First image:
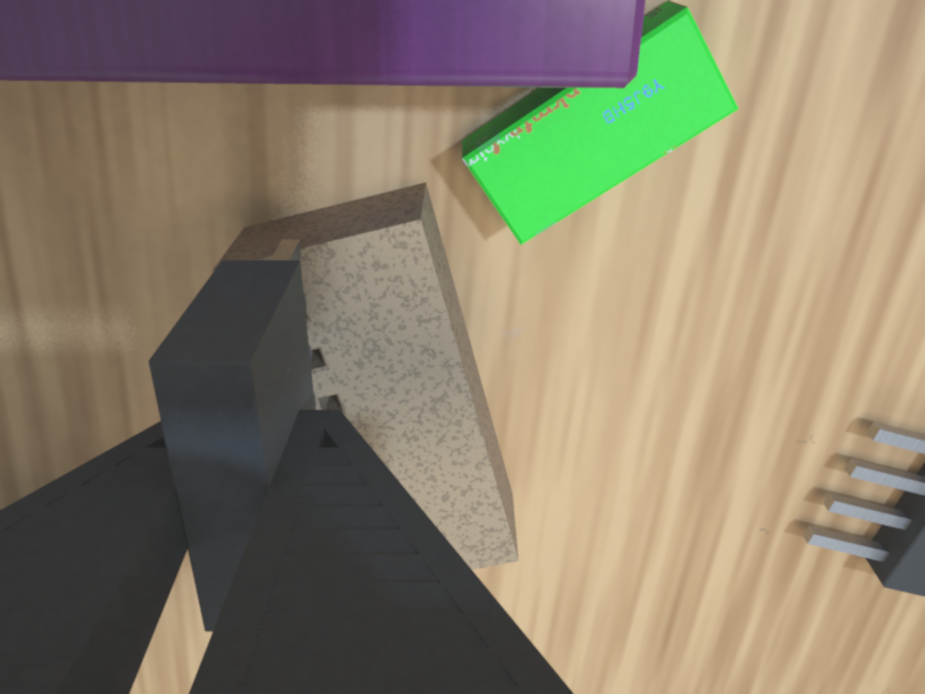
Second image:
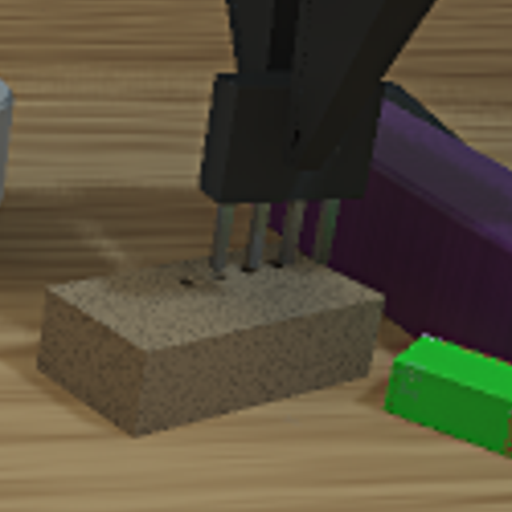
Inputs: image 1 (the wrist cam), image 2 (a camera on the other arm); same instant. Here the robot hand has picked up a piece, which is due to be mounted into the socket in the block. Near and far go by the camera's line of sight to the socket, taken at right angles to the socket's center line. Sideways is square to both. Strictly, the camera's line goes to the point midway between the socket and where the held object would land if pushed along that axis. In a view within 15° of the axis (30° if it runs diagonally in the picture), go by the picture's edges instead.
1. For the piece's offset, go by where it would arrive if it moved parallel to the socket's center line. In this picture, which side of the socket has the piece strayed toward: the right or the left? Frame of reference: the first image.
It has strayed toward the left.
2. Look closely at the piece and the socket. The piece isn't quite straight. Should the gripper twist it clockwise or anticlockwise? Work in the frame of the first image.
anticlockwise
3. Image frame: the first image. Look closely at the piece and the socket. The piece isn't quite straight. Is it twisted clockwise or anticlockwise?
clockwise
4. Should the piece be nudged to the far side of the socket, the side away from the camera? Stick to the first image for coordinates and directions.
Yes
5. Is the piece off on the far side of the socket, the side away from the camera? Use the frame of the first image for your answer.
No
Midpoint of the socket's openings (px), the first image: (321, 384)
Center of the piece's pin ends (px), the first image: (300, 327)
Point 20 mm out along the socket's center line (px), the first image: (295, 464)
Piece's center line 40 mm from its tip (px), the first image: (225, 508)
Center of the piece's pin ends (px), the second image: (268, 264)
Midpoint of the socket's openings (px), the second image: (233, 272)
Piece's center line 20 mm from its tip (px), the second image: (284, 174)
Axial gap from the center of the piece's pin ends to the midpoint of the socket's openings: 0.2 mm
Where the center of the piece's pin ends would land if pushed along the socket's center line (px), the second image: (268, 265)
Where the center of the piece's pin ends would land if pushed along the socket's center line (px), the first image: (300, 327)
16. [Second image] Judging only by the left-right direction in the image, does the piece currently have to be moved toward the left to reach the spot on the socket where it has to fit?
Yes
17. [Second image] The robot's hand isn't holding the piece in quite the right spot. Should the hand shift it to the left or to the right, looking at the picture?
It should shift it to the left.
